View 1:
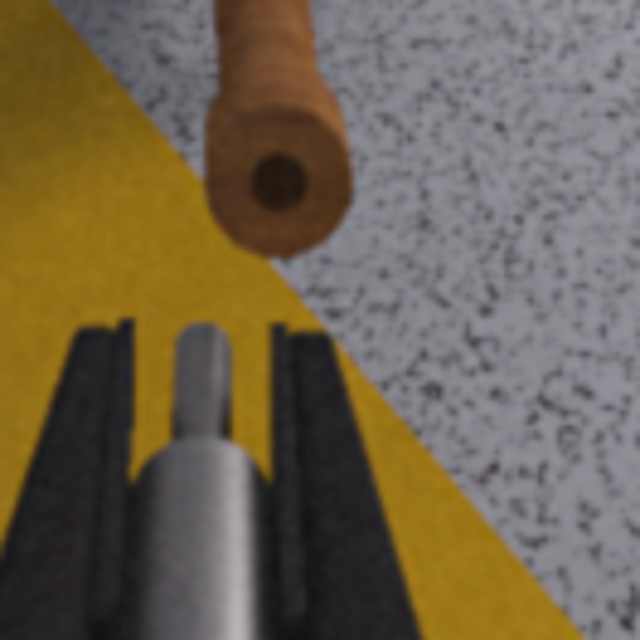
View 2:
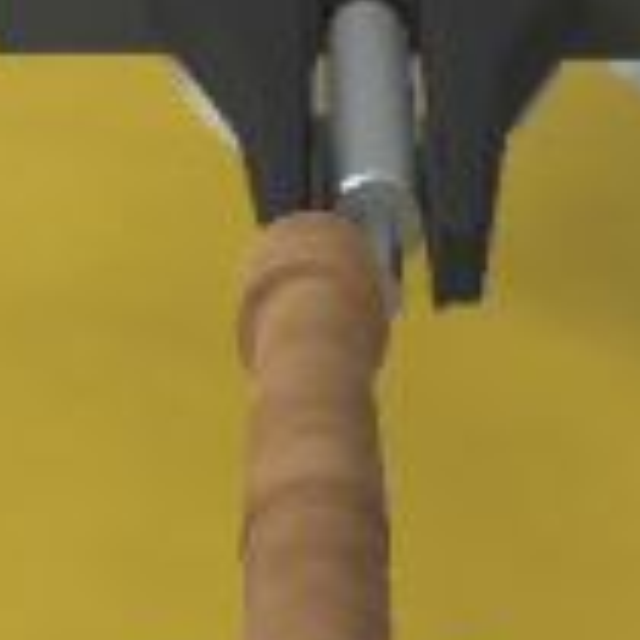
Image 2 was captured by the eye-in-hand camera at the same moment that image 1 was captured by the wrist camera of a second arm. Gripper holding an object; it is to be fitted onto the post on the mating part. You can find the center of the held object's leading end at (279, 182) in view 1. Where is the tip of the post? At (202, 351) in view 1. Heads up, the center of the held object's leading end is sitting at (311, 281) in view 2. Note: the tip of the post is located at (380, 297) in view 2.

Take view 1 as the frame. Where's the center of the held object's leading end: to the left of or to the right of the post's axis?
right

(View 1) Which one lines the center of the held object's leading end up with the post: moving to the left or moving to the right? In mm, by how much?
8 mm left

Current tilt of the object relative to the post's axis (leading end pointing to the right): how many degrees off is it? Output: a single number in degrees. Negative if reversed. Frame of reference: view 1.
1

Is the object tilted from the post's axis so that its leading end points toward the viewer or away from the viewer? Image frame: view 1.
toward

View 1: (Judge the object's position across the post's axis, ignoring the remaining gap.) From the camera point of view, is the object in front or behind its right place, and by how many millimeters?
In front, 8 mm
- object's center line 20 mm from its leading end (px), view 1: (268, 79)
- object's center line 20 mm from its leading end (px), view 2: (313, 401)
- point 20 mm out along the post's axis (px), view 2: (384, 400)
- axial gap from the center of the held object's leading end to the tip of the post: 12 mm
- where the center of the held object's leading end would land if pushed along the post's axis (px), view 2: (312, 224)
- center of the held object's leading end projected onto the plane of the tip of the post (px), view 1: (284, 267)
